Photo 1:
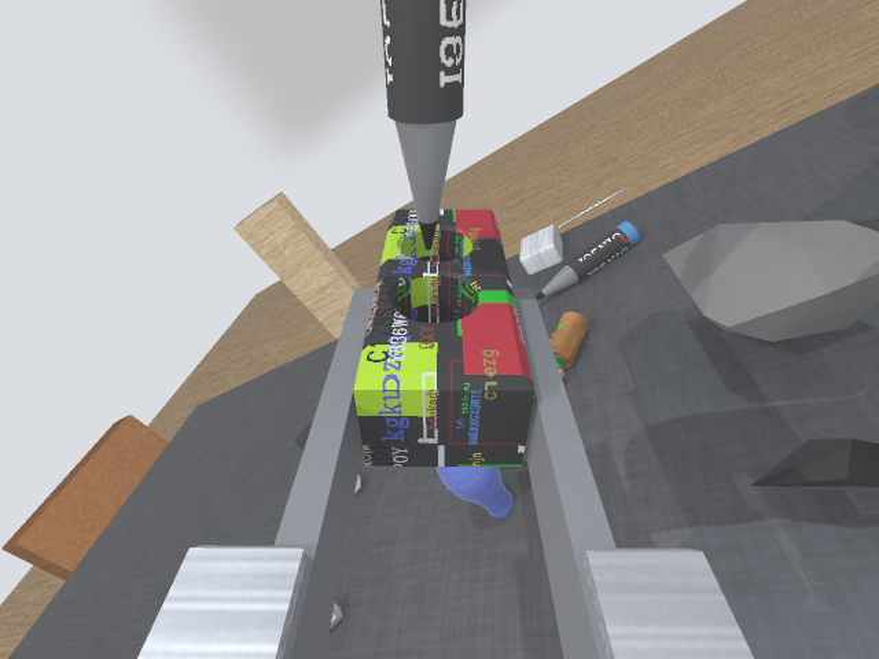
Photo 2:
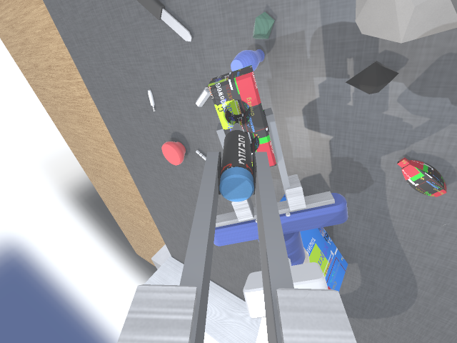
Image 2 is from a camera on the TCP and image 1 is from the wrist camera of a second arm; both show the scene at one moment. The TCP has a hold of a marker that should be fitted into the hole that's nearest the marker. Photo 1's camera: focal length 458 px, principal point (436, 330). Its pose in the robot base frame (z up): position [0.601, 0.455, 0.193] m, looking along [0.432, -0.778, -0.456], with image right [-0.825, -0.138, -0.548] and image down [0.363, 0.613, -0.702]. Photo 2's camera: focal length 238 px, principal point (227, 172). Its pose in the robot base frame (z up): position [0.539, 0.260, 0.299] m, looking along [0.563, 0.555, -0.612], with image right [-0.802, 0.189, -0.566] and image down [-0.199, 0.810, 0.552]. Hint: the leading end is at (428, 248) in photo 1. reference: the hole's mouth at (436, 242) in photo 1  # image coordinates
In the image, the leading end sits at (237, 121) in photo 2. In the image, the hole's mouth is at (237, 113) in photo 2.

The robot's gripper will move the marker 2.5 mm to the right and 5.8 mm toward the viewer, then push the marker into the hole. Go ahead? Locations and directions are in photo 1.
No. That move goes the wrong way. Shift the marker 2.5 mm to the right and 5.8 mm away from the viewer. Then push it straight in.
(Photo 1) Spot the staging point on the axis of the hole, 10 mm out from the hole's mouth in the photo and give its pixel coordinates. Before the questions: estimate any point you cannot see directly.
(436, 210)
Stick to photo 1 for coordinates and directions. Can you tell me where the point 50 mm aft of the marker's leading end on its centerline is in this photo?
(424, 46)
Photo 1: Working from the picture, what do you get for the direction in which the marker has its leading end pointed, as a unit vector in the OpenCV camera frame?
[0.01, 0.79, 0.62]
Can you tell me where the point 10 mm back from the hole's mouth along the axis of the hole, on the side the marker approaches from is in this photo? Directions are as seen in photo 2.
(237, 118)
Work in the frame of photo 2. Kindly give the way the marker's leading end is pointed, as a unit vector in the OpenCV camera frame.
[0.04, -0.57, 0.82]
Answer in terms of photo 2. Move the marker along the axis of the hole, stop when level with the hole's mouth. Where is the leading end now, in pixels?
(237, 121)
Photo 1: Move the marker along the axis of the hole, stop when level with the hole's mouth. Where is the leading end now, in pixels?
(428, 251)
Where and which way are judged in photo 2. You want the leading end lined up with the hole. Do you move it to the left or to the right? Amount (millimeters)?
right, 0.5 mm
